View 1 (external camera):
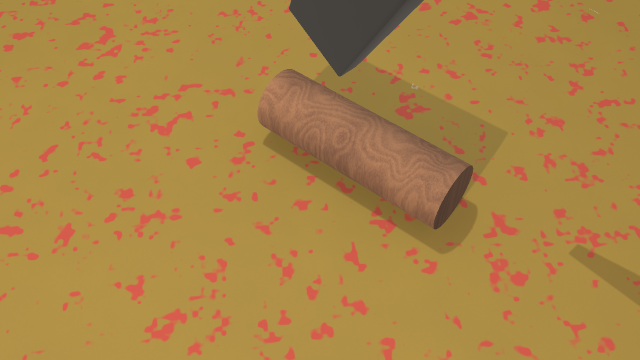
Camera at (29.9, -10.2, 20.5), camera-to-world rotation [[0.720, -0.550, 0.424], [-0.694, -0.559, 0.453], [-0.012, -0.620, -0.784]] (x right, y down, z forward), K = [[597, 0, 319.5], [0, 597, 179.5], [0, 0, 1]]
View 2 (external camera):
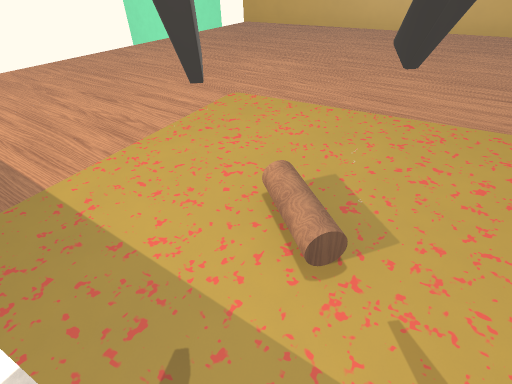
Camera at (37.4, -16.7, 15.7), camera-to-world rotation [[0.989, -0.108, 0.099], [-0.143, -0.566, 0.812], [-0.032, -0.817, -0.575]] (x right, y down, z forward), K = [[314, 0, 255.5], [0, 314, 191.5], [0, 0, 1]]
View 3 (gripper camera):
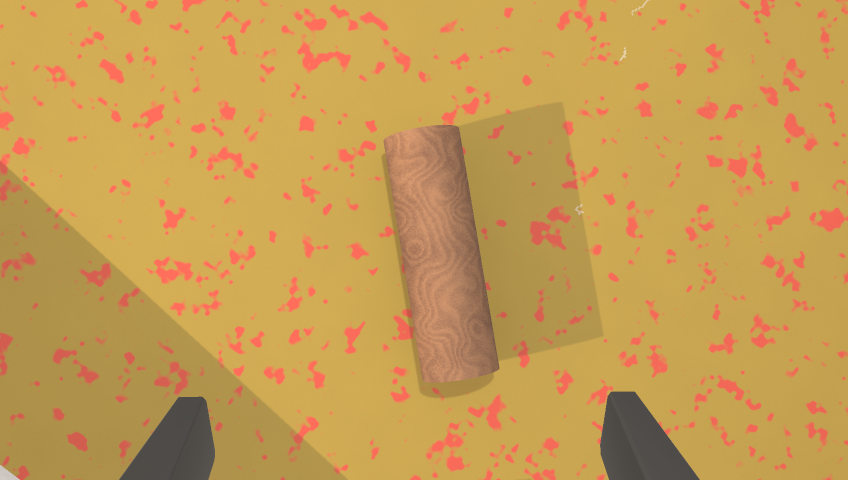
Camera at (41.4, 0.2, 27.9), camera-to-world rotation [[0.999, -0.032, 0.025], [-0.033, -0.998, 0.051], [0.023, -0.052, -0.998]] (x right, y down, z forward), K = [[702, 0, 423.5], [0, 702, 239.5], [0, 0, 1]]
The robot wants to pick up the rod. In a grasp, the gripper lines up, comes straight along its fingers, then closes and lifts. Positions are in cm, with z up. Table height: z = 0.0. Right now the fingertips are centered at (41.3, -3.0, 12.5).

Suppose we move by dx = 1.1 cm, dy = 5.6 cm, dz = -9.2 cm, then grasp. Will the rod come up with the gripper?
No.
